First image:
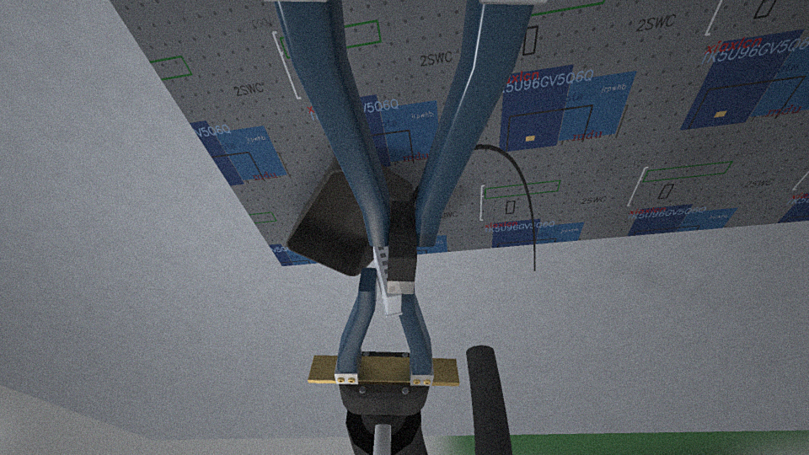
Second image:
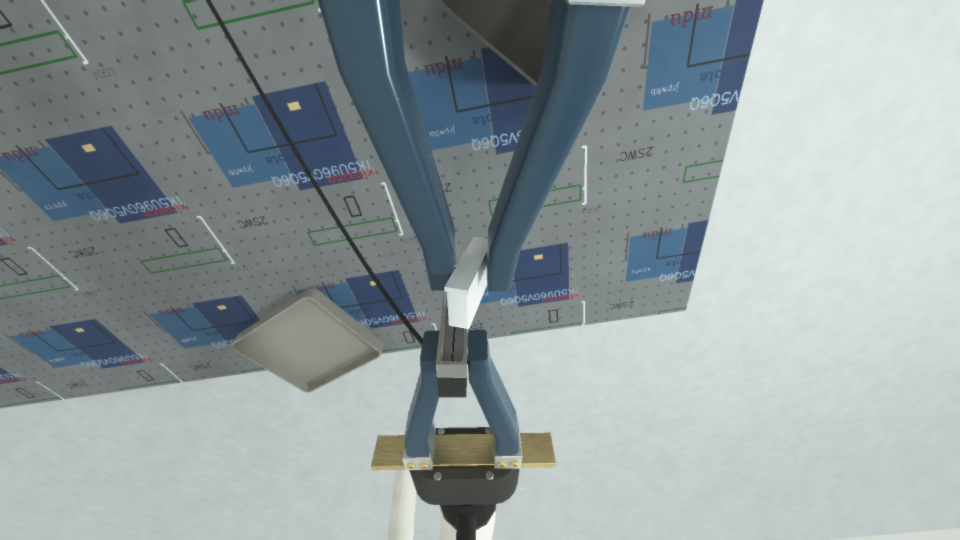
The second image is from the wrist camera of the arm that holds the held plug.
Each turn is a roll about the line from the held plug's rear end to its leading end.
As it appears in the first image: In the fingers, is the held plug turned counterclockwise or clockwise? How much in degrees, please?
Counterclockwise, 15°
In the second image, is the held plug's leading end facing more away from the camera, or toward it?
Away
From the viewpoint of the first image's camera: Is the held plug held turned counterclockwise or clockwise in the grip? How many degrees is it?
Counterclockwise, 15°
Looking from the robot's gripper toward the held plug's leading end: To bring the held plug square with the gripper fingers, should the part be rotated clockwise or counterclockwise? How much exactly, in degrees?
Counterclockwise, 15°
